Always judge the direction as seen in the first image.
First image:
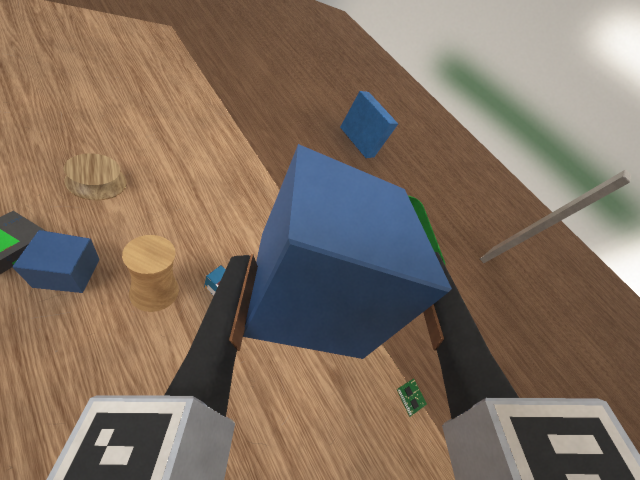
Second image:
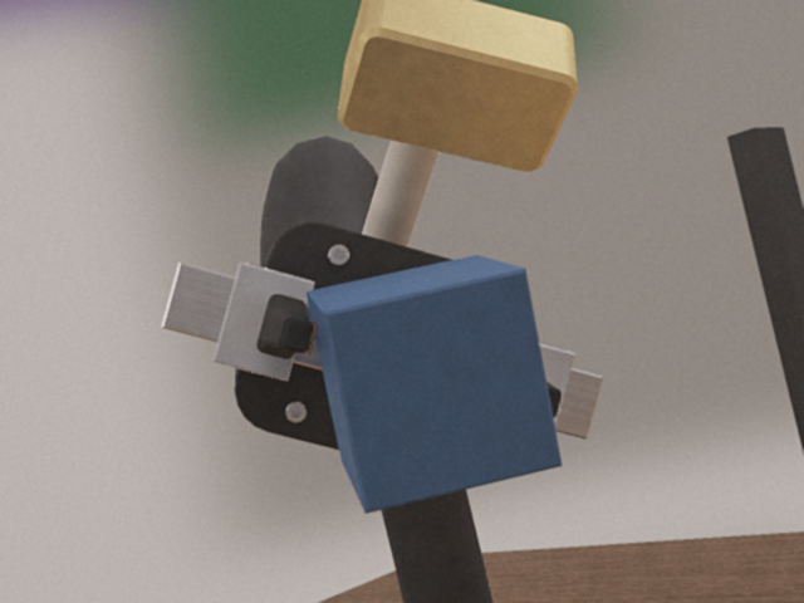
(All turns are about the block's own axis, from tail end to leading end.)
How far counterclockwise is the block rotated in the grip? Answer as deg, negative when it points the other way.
-27
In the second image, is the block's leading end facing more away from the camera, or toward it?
toward
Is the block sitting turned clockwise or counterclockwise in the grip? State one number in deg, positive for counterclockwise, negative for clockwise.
-27
